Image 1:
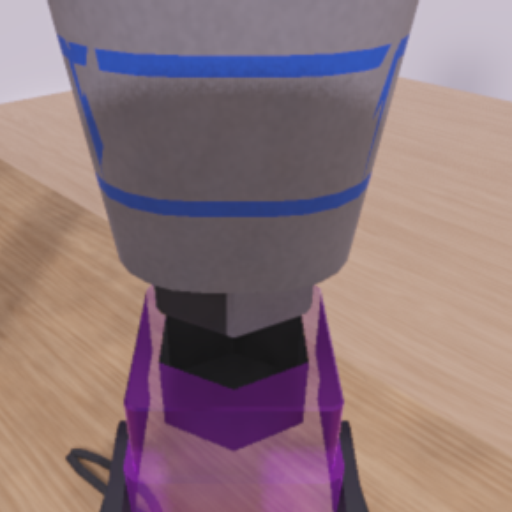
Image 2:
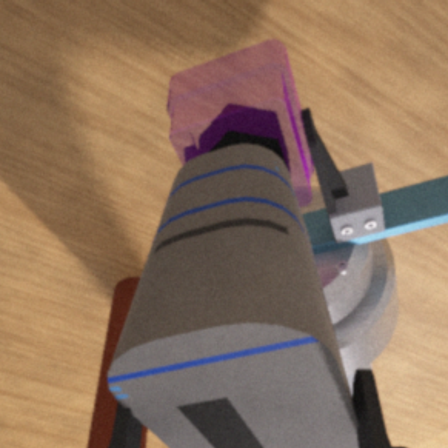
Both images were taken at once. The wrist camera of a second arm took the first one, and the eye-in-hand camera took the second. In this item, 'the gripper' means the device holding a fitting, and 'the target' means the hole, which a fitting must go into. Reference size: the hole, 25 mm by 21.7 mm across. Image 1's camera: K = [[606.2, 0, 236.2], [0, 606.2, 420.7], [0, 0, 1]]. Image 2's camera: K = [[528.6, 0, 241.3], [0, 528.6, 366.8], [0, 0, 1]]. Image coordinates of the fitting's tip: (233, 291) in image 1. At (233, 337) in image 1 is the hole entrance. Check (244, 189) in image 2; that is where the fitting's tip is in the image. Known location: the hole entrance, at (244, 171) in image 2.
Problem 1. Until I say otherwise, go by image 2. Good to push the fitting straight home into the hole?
Yes. It's lined up and straight, so slide it straight in.
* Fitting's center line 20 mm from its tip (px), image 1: (233, 145)
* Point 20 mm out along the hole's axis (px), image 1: (233, 208)
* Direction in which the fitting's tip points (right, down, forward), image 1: [0.00, 0.74, 0.68]
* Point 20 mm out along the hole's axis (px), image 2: (245, 224)
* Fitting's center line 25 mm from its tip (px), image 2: (246, 261)
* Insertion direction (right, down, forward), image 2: [-0.01, -0.84, 0.55]
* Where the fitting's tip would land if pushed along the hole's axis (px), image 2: (244, 170)
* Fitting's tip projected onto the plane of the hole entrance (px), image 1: (233, 336)
